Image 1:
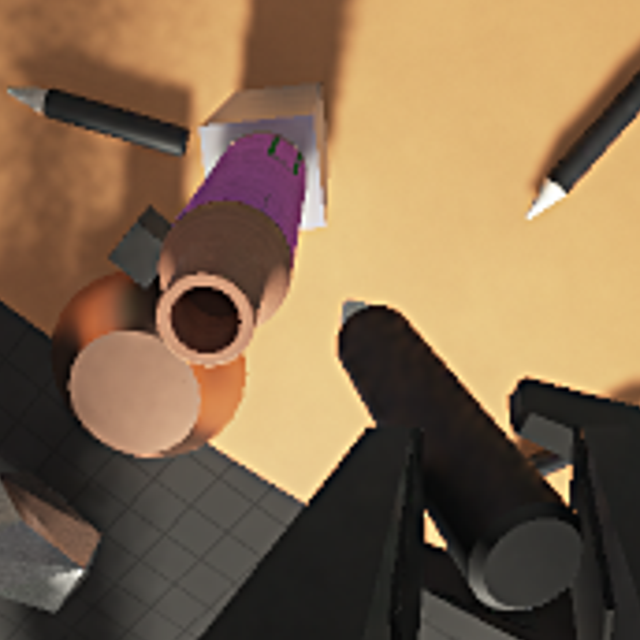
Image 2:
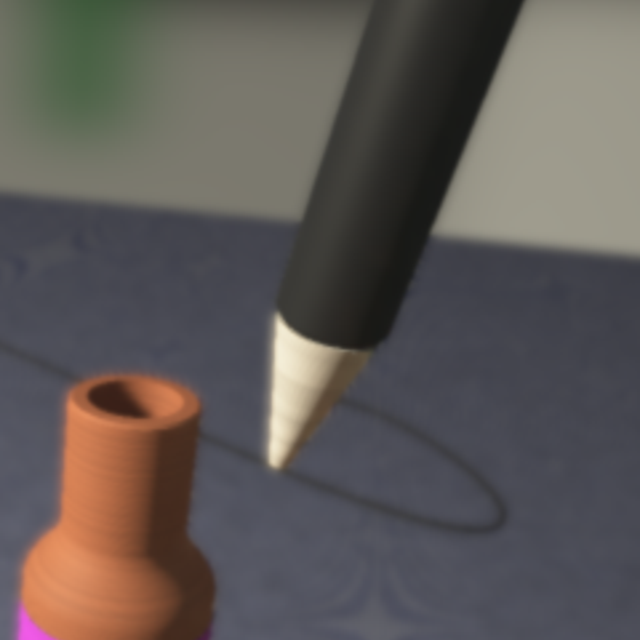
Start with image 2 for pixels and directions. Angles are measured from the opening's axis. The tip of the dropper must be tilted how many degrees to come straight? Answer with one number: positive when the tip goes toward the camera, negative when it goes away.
+8°
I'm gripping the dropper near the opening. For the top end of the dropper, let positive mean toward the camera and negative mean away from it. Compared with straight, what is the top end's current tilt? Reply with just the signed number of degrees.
8
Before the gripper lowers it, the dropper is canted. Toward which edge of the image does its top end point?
Right
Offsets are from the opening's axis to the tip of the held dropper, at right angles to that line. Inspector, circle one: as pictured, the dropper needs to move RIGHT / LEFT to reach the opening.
Left
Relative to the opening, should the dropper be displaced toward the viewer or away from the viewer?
Away from the viewer
